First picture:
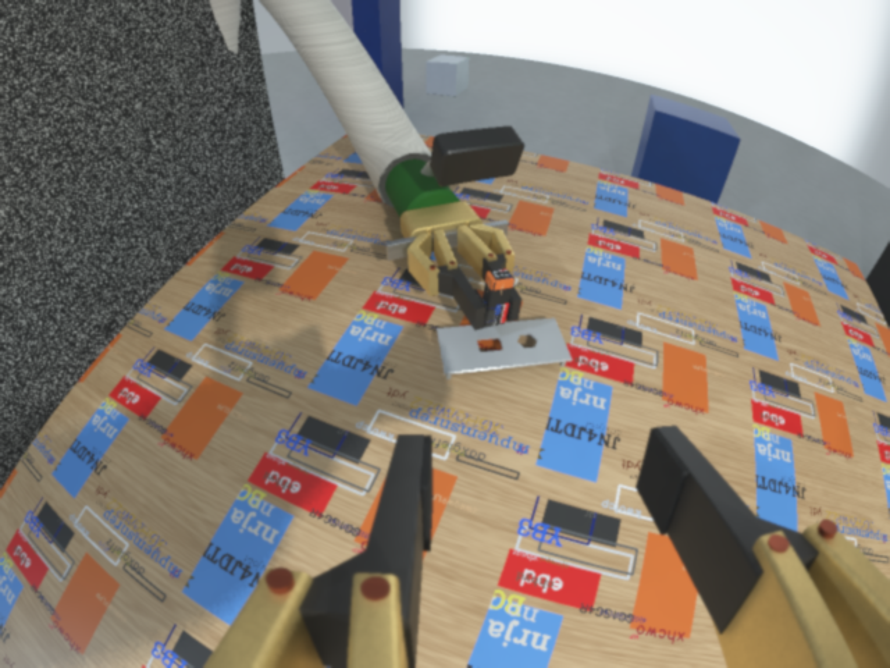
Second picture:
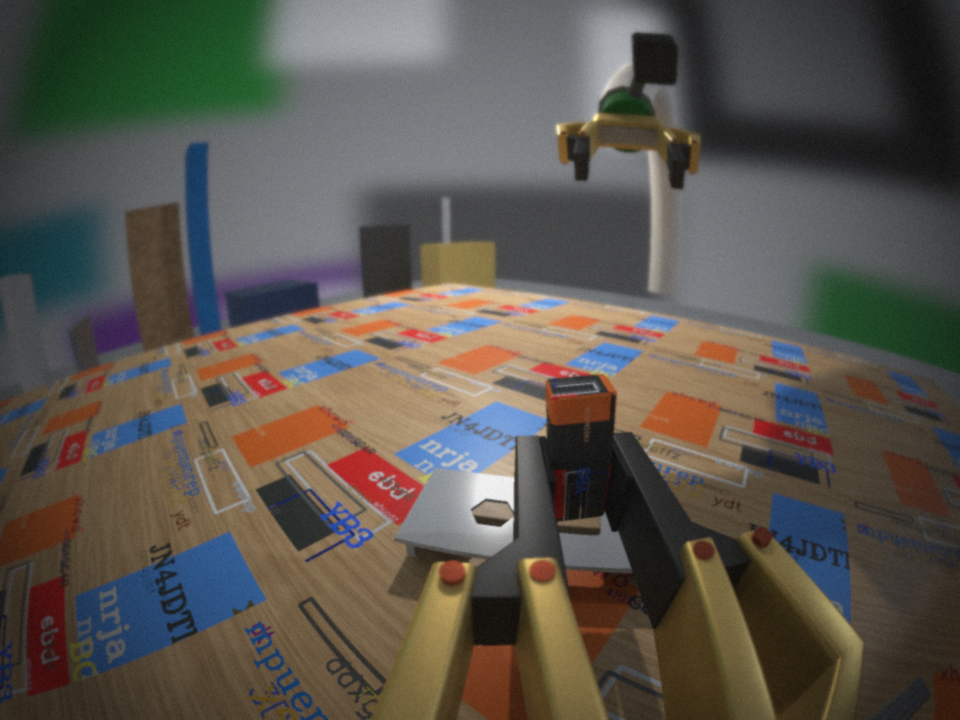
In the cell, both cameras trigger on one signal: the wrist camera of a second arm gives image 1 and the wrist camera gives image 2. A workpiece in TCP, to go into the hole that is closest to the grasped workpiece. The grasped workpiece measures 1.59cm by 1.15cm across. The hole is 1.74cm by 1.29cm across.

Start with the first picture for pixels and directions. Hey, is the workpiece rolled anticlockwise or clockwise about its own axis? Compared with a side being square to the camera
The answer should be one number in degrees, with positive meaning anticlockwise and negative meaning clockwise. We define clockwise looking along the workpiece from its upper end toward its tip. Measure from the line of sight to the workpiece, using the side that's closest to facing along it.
+32

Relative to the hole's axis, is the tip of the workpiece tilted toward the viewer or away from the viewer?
Toward

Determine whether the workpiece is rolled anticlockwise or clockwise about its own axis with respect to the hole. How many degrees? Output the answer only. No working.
Anticlockwise, 12°

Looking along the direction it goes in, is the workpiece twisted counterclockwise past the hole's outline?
Yes.

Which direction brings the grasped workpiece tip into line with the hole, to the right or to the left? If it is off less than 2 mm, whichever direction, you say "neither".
neither

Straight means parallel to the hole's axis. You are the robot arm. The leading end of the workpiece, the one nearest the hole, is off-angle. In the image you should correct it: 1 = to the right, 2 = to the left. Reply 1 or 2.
1

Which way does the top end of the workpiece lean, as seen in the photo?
Right

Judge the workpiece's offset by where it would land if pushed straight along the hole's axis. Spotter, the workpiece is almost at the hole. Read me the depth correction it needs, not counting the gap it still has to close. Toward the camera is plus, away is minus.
+9.4 mm
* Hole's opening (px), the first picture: (489, 344)
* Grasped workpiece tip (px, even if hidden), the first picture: (491, 321)
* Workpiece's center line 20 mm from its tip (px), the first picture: (495, 299)
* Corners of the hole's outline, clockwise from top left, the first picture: (476, 338), (499, 336), (503, 350), (479, 352)
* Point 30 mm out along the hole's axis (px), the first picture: (493, 314)
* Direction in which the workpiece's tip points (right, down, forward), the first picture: [-0.06, 0.70, 0.71]
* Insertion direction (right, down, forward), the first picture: [0.00, 0.65, 0.76]
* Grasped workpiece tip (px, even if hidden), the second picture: (574, 507)
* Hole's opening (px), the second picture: (575, 521)
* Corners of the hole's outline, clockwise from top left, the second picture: (551, 506), (600, 510), (601, 536), (548, 531)
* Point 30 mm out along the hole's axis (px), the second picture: (587, 447)
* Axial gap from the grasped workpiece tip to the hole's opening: 14.3 mm
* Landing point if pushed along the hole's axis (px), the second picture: (568, 539)
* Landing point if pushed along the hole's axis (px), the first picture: (489, 334)
